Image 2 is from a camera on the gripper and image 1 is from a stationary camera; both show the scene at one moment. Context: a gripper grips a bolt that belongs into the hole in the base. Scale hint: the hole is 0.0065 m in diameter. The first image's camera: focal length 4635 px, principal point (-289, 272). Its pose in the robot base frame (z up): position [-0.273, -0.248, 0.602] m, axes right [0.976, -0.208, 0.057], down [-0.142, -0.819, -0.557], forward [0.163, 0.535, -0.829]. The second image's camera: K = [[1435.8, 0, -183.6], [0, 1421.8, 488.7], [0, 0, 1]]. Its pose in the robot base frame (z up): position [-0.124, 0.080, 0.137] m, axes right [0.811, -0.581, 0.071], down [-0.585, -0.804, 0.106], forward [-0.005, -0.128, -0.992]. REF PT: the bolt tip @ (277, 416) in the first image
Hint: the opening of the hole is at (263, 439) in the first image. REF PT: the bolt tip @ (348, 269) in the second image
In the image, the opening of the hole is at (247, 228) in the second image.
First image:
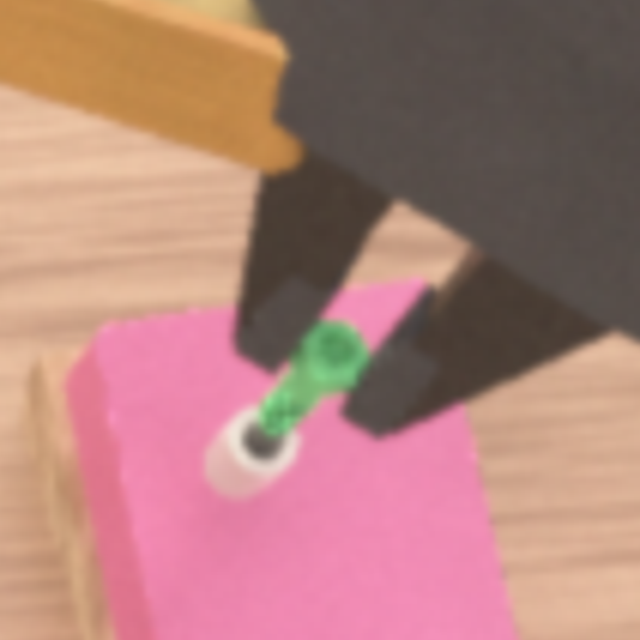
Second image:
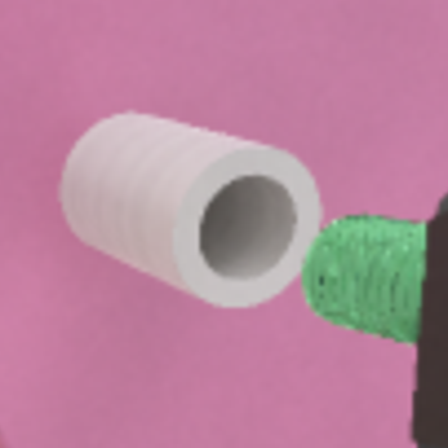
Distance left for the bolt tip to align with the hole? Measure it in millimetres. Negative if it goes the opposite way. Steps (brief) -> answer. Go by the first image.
Leading end at (277, 416), hole at (263, 439)
Gap along the axis ≈ 11.7 mm
Pushed straight in, it lands at (258, 436)
Its miss has a component of 5.8 px left
Scale that way ≈ 6.95 px/mm
Offset = 5.8 / 6.95 = 0.8 mm
Answer: -0.8
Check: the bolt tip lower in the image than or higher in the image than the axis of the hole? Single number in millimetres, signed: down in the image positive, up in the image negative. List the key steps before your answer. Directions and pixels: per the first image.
Leading end at (277, 416), hole at (263, 439)
Gap along the axis ≈ 11.7 mm
Pushed straight in, it lands at (258, 436)
Its miss has a component of 3.4 px up in the image
Scale that way ≈ 6.91 px/mm
Offset = 3.4 / 6.91 = 0.5 mm
Answer: -0.5
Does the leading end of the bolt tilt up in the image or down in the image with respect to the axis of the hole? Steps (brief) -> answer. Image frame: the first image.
Leading end at (277, 416)
20 mm back along its center line: (319, 369)
If it were straight, that would be at (313, 381)
The difference has a component of 12.0 px up in the image
At about 7.21 px/mm, that's 12.0 / 7.21 = 1.7 mm
Its tail end leans asin(1.7 / 20) = 5° that way, so its leading end points down in the image
Answer: Down
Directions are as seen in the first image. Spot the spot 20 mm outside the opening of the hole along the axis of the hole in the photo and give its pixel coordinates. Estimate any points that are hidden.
(298, 405)
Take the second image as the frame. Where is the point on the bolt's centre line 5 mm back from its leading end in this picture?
(410, 281)
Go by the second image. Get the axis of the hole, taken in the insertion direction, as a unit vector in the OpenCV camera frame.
[-0.25, -0.36, 0.90]
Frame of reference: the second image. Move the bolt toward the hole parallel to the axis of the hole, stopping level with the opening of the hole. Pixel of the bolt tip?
(233, 227)
